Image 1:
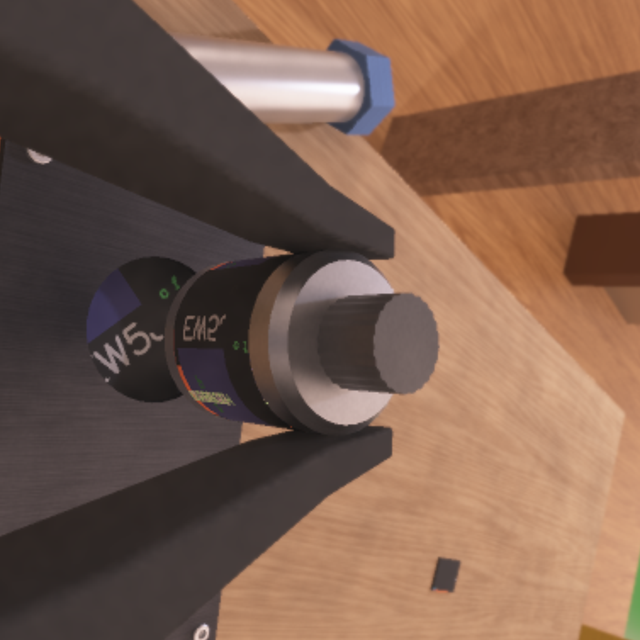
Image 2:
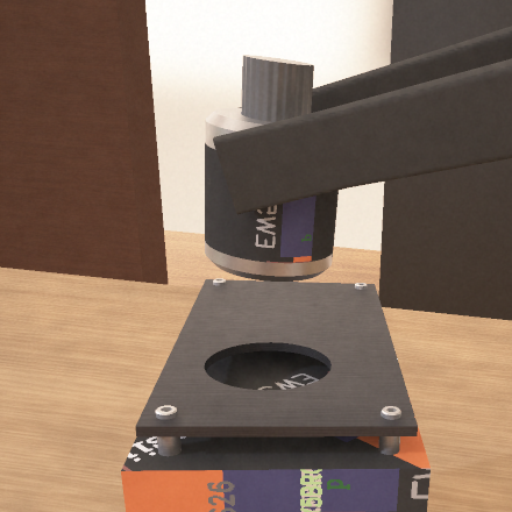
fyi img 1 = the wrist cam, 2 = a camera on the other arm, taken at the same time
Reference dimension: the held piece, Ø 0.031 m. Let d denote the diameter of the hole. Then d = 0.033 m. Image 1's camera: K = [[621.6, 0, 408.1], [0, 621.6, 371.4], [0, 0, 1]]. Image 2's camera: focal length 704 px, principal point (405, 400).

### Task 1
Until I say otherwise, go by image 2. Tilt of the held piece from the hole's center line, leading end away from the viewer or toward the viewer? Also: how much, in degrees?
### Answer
Away, 3.1 deg
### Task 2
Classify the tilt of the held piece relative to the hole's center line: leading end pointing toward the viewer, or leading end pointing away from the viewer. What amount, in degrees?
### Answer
Away, 3.1 deg
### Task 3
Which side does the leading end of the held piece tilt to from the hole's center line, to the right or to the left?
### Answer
Left
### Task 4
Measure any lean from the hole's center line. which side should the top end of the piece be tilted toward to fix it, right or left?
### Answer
left
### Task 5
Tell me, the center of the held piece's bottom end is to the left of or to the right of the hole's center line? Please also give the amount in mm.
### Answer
Right, 0.6 mm
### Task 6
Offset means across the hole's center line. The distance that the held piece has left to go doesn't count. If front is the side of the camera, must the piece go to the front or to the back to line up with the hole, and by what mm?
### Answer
To the front, 0.7 mm.
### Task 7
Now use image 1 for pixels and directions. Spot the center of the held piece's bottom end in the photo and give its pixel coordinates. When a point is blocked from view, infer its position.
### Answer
(232, 341)
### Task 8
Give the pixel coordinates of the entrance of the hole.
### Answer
(160, 330)
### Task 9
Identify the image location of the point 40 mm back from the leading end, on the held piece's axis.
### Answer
(378, 343)
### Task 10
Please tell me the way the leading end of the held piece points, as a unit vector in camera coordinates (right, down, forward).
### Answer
[-0.76, -0.04, 0.65]
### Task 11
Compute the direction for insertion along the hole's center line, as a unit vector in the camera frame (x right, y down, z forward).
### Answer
[-0.80, -0.10, 0.60]
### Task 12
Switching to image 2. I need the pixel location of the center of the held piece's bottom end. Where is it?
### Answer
(269, 263)
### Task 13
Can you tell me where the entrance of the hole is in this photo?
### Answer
(268, 364)
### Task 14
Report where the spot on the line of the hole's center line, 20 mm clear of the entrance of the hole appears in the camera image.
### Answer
(267, 291)
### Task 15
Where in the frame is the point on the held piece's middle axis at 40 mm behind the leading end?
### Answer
(277, 90)
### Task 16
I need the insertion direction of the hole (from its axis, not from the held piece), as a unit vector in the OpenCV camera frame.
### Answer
[-0.06, 0.90, 0.42]
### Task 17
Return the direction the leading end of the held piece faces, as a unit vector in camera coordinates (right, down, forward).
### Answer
[-0.13, 0.88, 0.46]
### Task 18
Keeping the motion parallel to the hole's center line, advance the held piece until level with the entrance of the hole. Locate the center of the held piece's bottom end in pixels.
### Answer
(271, 363)
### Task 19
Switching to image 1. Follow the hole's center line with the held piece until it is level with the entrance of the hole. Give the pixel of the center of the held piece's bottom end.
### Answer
(157, 333)
